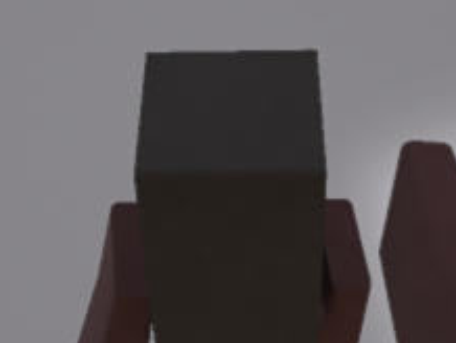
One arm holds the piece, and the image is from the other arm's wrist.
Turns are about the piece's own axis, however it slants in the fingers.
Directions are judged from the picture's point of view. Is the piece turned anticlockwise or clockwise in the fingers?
clockwise
